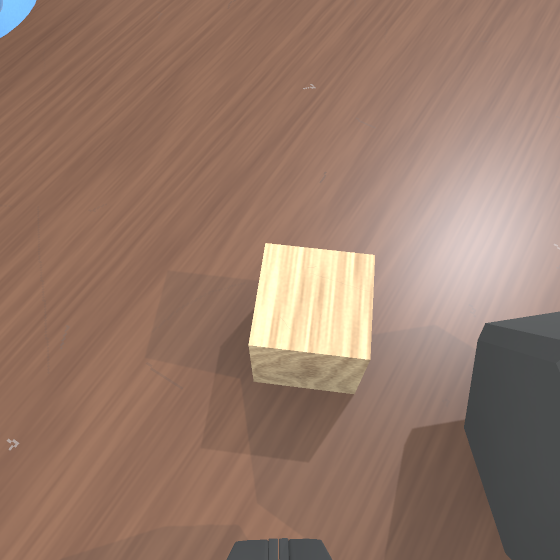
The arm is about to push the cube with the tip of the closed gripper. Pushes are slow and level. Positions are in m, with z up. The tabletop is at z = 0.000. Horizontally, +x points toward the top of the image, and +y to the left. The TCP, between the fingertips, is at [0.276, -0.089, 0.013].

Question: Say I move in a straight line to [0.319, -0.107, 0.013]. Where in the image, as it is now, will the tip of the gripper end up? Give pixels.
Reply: [353, 346]

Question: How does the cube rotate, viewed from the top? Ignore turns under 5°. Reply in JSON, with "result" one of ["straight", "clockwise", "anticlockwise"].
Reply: {"result": "anticlockwise"}
